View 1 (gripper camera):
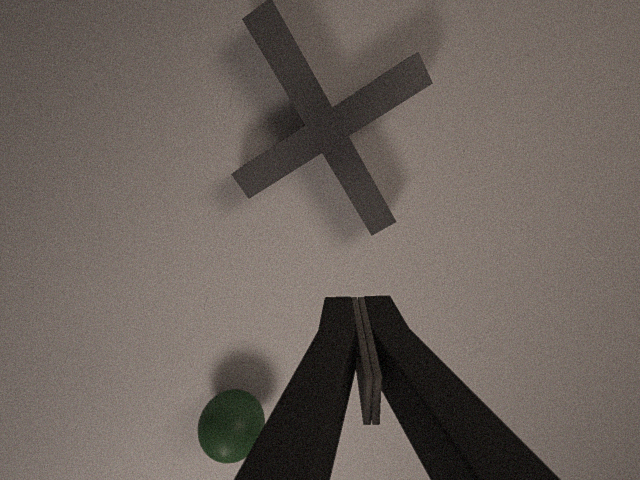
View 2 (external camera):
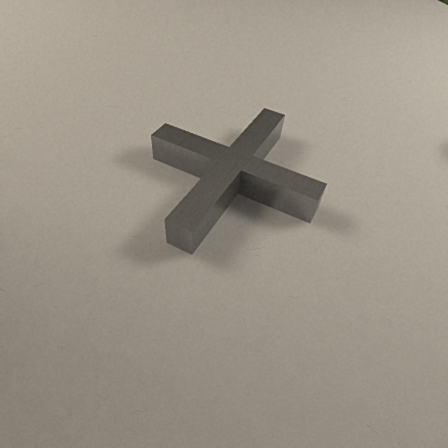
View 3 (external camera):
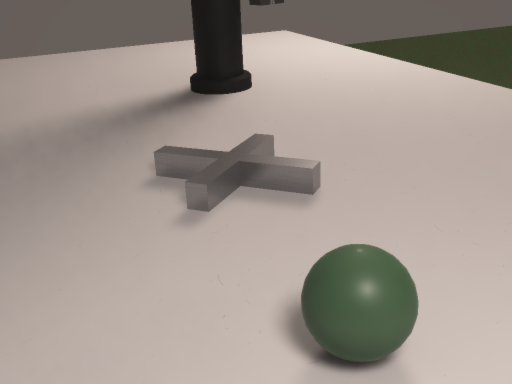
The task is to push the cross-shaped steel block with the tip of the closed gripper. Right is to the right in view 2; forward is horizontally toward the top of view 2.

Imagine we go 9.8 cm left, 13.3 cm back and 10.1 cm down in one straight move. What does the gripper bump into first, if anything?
Nothing
